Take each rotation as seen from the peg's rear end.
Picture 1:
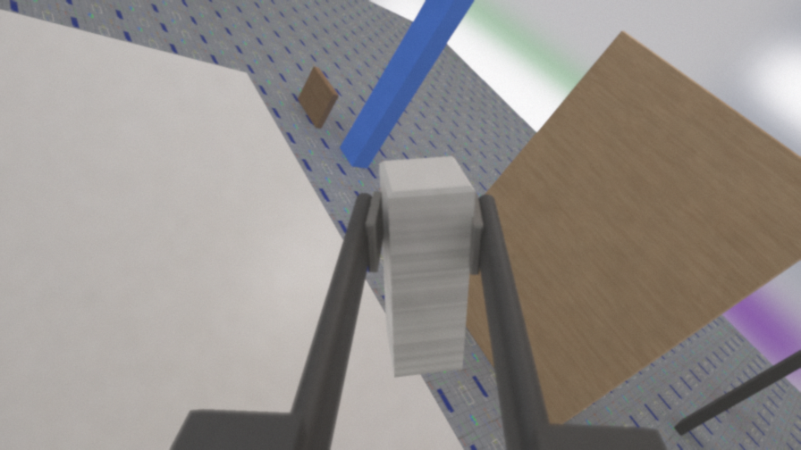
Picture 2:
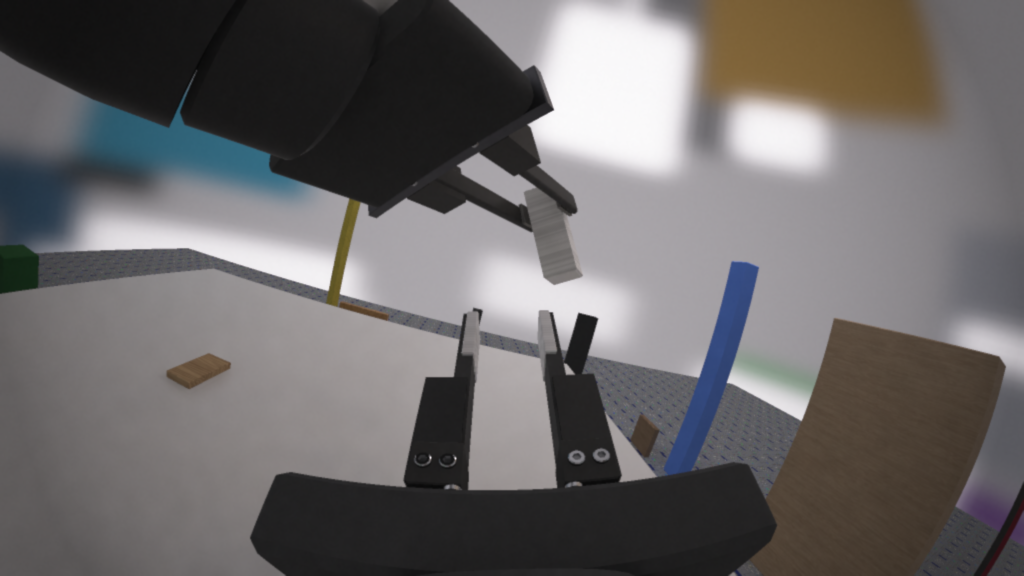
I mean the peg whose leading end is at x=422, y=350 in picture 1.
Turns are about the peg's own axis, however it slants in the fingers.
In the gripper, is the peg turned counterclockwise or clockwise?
counterclockwise

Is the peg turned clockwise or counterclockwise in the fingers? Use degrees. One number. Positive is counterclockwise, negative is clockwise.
12
